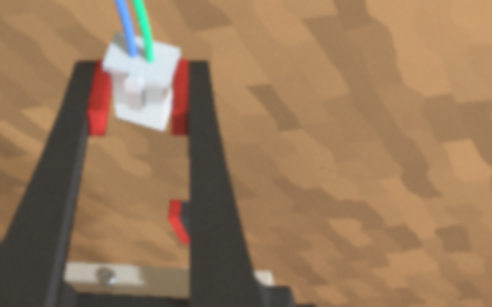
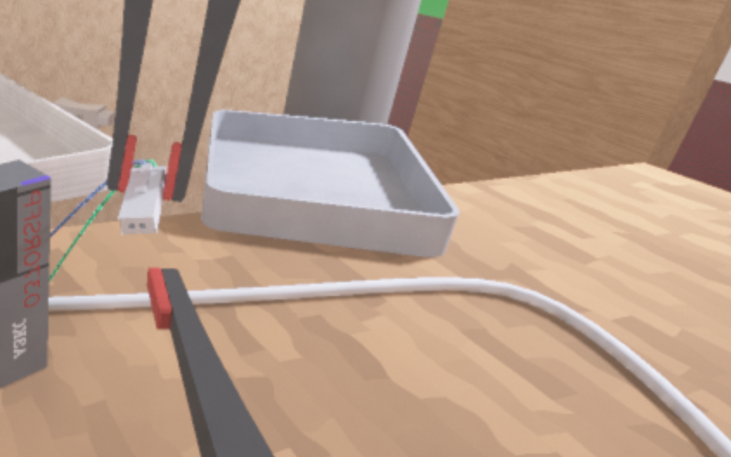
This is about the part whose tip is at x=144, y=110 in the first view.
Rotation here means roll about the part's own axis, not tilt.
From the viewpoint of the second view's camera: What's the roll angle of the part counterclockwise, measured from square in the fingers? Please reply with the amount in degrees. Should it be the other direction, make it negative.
17

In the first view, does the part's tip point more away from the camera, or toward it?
Away

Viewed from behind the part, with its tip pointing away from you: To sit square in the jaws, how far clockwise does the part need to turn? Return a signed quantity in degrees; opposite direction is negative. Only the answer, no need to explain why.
-17

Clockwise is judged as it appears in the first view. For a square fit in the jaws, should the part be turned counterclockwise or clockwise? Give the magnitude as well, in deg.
17 degrees counterclockwise

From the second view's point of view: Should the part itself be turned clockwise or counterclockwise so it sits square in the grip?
Clockwise
